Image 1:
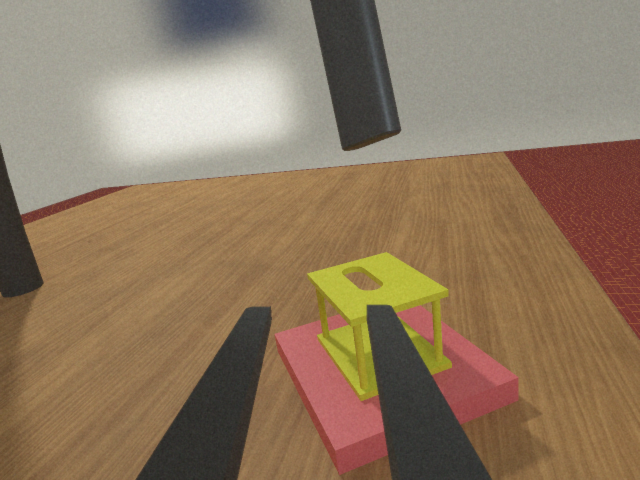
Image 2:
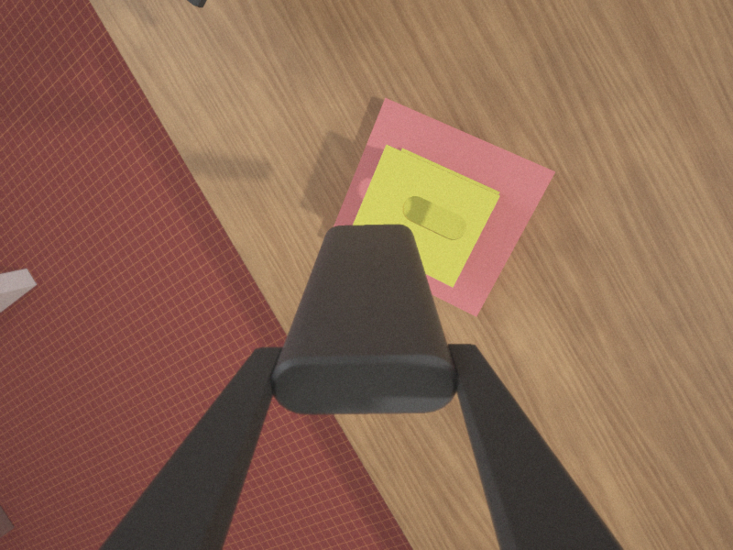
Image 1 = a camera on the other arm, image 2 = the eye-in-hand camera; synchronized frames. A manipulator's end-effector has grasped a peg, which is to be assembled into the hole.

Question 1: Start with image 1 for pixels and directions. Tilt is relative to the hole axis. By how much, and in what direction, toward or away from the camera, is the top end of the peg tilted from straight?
15° away from the camera
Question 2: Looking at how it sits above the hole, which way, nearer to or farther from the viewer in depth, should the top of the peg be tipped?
Toward the viewer
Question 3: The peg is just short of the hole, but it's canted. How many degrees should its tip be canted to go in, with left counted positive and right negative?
+6°
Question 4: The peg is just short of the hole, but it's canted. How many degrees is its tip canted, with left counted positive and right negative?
-6°
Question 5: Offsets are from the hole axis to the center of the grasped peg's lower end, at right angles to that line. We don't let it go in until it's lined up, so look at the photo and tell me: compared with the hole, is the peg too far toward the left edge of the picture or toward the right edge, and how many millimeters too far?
Toward the right edge, 14.4 mm
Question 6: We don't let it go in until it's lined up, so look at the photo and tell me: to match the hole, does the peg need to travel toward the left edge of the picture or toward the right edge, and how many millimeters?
Toward the left edge, 14.4 mm
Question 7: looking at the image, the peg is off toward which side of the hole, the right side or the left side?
the right side
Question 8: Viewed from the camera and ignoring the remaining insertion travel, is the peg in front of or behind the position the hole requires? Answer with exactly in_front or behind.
in_front
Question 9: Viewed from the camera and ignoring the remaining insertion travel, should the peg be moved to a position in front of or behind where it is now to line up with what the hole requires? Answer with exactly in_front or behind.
behind
